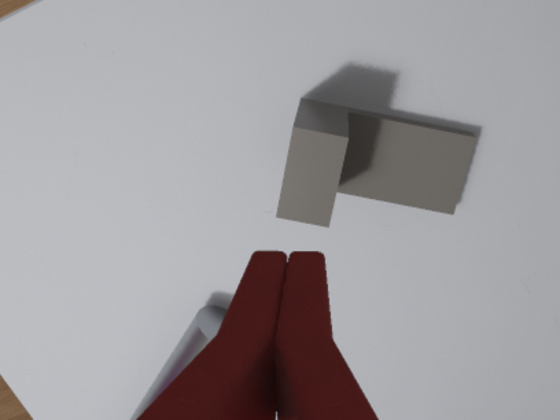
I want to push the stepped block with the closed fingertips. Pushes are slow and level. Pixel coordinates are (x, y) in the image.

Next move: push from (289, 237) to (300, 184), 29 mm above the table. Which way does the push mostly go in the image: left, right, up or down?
up

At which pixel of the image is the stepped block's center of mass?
(344, 159)

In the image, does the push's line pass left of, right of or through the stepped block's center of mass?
Left of it

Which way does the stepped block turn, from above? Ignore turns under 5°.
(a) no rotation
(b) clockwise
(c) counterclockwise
b
